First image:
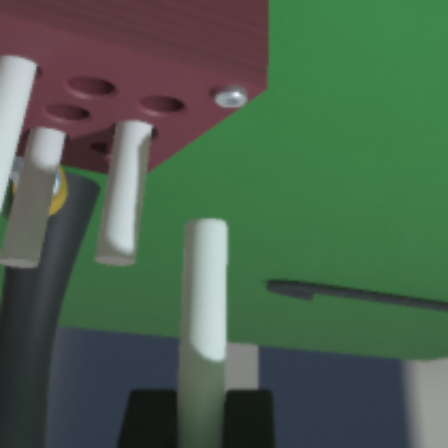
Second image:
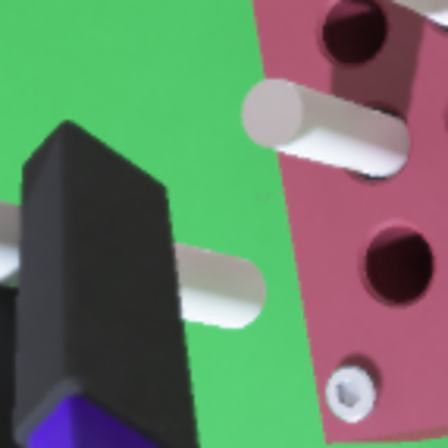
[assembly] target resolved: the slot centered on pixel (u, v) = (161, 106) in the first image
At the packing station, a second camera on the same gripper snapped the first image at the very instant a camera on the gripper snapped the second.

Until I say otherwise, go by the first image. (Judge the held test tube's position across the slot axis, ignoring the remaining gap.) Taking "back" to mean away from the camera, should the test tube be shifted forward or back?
forward

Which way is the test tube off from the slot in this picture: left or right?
right

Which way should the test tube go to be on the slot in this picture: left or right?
left

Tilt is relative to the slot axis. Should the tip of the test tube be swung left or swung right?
It should be swung right.

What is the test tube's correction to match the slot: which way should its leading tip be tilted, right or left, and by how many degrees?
Right, 3 degrees

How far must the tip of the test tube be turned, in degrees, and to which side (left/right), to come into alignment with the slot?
3 degrees, right

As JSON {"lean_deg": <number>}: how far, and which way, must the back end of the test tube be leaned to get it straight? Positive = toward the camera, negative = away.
{"lean_deg": 6}

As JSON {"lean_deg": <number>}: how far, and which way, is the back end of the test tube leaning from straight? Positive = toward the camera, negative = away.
{"lean_deg": -6}

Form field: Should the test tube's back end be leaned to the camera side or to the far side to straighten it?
The back end should be leaned 6° to the camera side.
